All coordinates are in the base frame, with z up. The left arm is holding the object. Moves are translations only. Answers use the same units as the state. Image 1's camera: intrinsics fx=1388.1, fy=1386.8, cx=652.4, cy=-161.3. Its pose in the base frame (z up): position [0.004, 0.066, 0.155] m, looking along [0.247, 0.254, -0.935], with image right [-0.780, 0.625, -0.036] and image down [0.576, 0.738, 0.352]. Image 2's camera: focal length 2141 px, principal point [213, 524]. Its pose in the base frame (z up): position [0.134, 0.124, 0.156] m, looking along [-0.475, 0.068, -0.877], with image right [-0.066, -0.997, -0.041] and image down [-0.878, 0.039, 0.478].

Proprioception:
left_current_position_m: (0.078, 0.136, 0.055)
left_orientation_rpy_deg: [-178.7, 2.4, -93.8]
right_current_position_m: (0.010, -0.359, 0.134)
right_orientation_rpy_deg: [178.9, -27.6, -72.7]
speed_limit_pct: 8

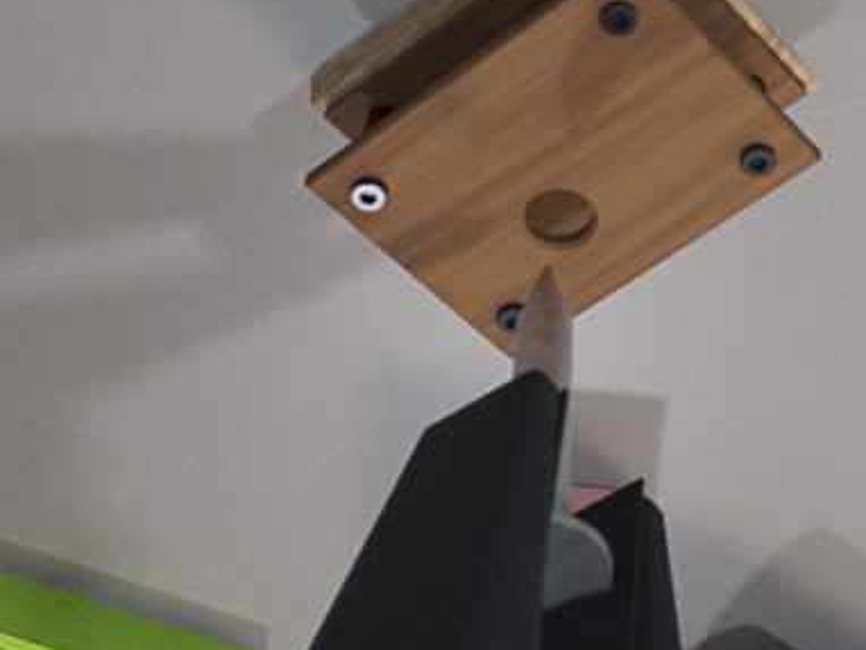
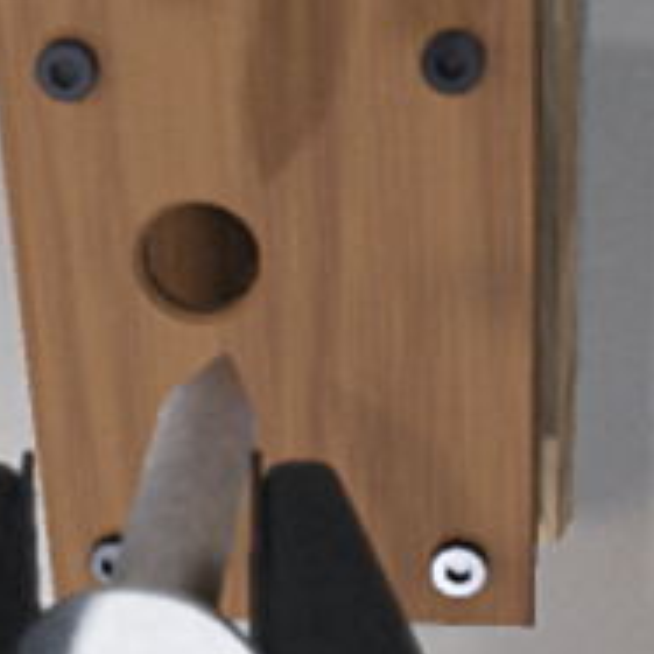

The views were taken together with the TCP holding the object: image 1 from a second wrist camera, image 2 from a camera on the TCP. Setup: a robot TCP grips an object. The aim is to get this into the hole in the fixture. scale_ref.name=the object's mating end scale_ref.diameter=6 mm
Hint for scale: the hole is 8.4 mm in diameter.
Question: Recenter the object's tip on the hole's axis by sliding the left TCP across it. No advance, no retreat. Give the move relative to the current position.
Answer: (0.002, 0.003, 0.000)
